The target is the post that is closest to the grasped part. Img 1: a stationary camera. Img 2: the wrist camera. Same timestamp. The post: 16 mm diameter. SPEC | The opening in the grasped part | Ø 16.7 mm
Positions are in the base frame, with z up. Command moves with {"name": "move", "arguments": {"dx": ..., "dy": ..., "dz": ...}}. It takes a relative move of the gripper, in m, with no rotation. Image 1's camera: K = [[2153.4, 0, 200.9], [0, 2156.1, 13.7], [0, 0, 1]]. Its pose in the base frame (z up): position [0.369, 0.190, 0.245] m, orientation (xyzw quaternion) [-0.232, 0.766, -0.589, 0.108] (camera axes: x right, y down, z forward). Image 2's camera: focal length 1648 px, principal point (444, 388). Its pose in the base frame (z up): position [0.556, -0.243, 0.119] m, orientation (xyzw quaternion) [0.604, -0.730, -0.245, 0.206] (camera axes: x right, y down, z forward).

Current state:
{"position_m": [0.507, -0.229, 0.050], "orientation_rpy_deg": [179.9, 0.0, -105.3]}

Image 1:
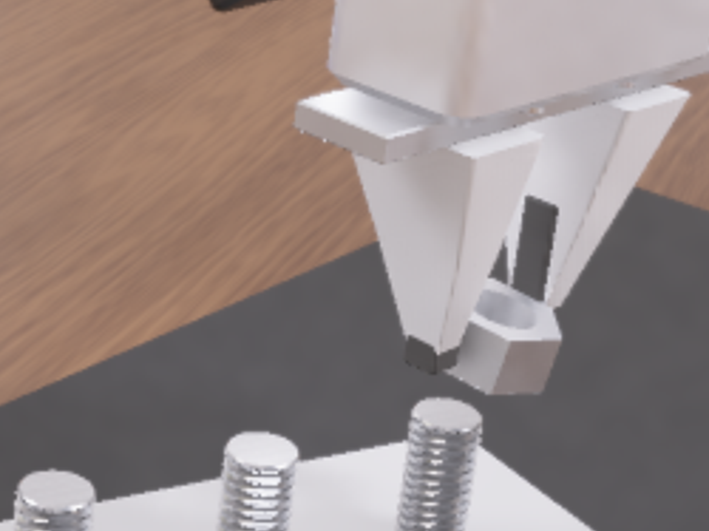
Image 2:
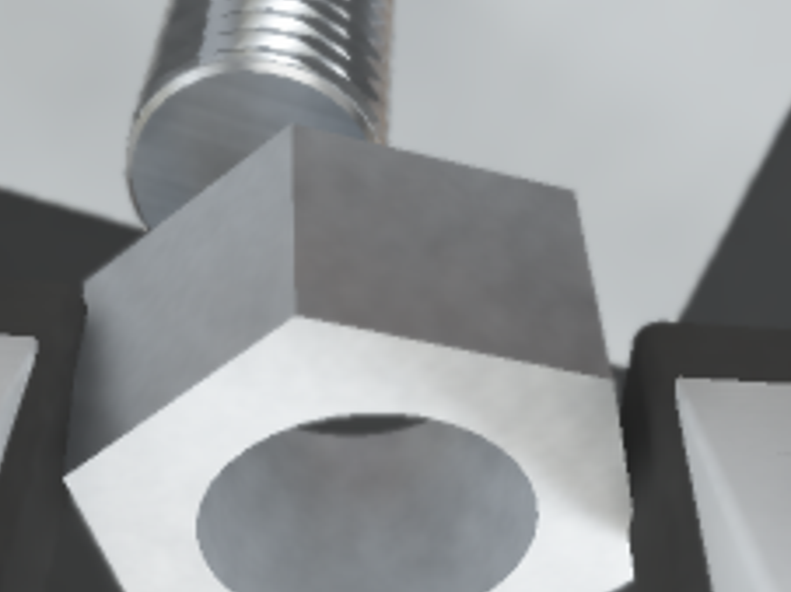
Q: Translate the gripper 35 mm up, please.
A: {"name": "move", "arguments": {"dx": 0.000, "dy": 0.000, "dz": 0.035}}
